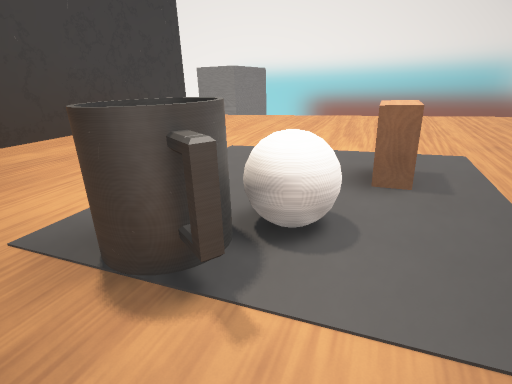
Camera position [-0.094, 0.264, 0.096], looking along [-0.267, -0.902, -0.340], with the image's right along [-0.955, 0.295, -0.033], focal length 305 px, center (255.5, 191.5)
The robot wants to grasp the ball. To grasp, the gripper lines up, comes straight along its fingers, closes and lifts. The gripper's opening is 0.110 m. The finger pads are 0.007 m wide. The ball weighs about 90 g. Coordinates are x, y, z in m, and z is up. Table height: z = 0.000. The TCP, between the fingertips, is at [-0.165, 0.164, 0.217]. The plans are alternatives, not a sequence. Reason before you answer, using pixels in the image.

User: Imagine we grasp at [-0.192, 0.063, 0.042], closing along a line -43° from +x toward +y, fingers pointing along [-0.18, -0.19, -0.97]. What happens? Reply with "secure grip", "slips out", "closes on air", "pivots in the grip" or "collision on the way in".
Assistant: Open fingertips: [239, 152] and [384, 163]
Their height above the table: 0.042 m
Way in: clear.
The fingers overlap it by 0.021 m from their tips.
They meet a corner or a slope.
That's too steep for friction to hold.
Answer: slips out

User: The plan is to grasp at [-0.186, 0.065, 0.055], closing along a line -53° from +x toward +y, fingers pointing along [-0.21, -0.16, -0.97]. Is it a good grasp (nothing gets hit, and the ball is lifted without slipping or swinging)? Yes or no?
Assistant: Open fingertips: [238, 135] and [378, 147]
Their height above the table: 0.055 m
Way in: clear.
The fingers overlap it by 0.009 m from their tips.
They meet a corner or a slope.
That's too steep for friction to hold.
Answer: No
